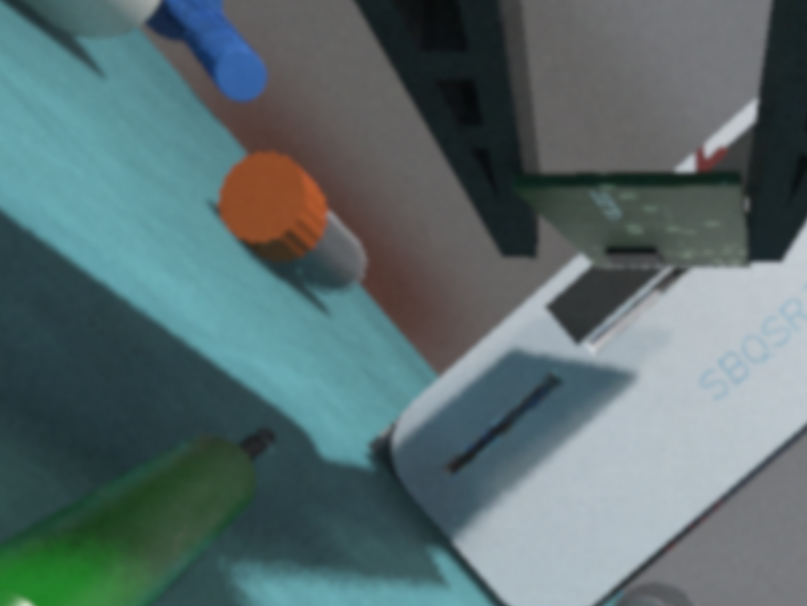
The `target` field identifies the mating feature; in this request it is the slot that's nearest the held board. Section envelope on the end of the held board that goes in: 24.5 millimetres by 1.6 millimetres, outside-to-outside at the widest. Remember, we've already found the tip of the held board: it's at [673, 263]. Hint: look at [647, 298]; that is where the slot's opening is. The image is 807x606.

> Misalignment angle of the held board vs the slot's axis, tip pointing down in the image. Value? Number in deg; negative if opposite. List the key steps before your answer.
Tip at [673, 263]
50 mm back along its center line: [635, 196]
If it were straight, that would be at [687, 173]
The difference has a component of 22.4 px down in the image
At about 9.16 px/mm, that's 22.4 / 9.16 = 2.4 mm
Its back end leans asin(2.4 / 50) = 3° that way, so its tip points up in the image
Answer: -3
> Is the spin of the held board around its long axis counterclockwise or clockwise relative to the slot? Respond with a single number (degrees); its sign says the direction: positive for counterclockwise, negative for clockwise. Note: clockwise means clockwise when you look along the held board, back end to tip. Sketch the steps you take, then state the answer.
Across its tip, its midline runs from [597, 263] to [751, 263]
Matched to the slot, that would run from [615, 316] to [733, 209]
So it's rolled about 41° clockwise
Answer: -41
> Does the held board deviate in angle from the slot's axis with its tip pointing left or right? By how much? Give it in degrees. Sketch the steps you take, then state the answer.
Tip at [673, 263]
50 mm back along its center line: [635, 196]
If it were straight, that would be at [687, 173]
The difference has a component of 51.9 px left
At about 8.8 px/mm, that's 51.9 / 8.8 = 5.9 mm
Its back end leans asin(5.9 / 50) = 7° that way, so its tip points right
Answer: Right, 7°
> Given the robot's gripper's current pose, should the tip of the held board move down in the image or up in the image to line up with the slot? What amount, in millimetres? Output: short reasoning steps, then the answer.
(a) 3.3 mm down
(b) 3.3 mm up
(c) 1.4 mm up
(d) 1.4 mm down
Tip at [673, 263], slot at [647, 298]
Gap along the axis ≈ 12.3 mm
Pushed straight in, it lands at [671, 278]
Its miss has a component of 20.3 px up in the image
Scale that way ≈ 6.1 px/mm
Offset = 20.3 / 6.1 = 3.3 mm
Answer: a
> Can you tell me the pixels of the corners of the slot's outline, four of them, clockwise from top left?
[588, 342], [699, 244], [707, 253], [595, 351]
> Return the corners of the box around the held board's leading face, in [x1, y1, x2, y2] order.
[597, 257, 751, 268]
